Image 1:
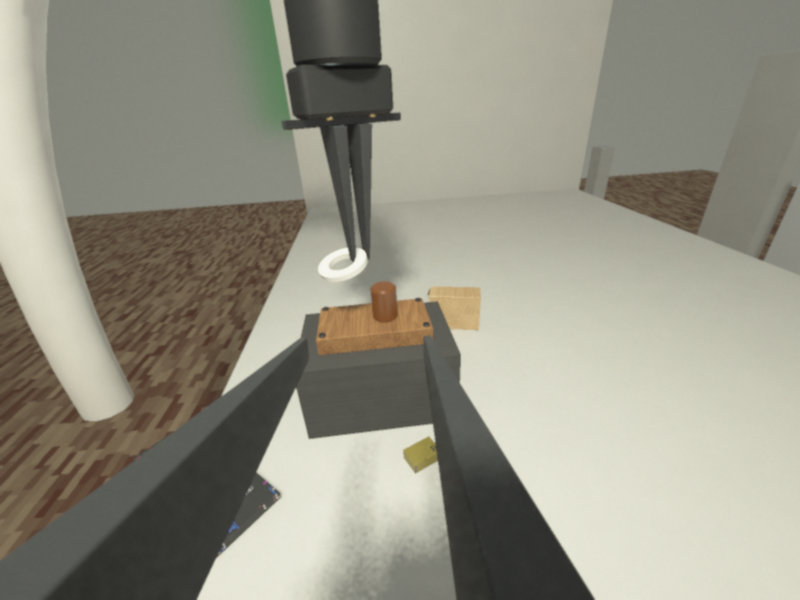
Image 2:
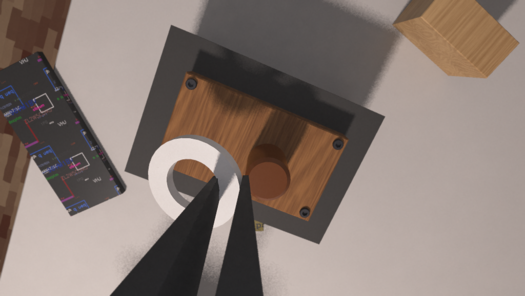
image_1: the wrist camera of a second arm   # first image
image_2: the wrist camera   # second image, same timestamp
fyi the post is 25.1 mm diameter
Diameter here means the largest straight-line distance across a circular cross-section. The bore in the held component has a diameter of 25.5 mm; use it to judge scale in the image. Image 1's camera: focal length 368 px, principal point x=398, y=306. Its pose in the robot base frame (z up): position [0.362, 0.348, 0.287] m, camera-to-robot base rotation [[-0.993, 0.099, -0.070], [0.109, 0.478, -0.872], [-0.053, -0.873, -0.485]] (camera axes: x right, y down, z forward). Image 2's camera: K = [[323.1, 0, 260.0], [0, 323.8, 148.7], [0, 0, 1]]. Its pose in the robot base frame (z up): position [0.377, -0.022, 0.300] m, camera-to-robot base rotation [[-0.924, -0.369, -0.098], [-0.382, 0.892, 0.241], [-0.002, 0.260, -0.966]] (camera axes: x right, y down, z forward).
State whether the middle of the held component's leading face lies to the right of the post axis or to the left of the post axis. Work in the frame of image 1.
left

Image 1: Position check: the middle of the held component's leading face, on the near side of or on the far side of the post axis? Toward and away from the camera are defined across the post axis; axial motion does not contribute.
near side

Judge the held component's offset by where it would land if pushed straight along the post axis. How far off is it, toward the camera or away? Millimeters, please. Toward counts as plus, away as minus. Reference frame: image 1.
+3.3 mm

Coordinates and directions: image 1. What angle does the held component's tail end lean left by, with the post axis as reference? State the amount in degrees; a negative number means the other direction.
+12

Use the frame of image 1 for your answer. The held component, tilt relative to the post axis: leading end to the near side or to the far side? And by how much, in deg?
10° to the far side

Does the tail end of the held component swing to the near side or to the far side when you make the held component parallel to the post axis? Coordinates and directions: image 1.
far side
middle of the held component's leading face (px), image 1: x=343, y=266
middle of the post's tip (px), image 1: x=382, y=286
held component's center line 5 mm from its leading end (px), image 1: x=342, y=262
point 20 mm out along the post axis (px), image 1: x=381, y=266
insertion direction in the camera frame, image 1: [0.05, 0.87, 0.49]
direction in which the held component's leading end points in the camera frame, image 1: [0.24, 0.73, 0.64]
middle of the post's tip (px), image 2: x=267, y=180
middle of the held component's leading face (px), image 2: x=197, y=180
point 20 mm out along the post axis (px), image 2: x=268, y=195
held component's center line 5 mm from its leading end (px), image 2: x=192, y=185
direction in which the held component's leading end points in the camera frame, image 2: [0.27, -0.33, 0.90]
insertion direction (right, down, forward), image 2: [0.00, -0.26, 0.97]
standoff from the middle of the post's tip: 24.8 mm
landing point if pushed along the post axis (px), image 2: x=206, y=164
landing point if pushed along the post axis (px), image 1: x=347, y=291
